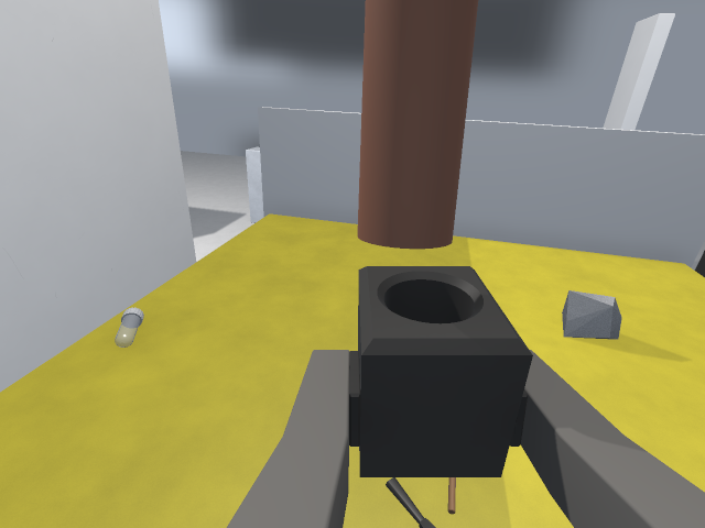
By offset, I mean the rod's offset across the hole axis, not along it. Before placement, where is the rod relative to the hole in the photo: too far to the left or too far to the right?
It's too far to the left.
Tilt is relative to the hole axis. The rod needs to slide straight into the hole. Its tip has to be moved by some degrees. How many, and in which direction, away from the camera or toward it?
9 degrees, away from the camera.
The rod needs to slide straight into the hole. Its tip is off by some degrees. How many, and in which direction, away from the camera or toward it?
9 degrees, toward the camera.
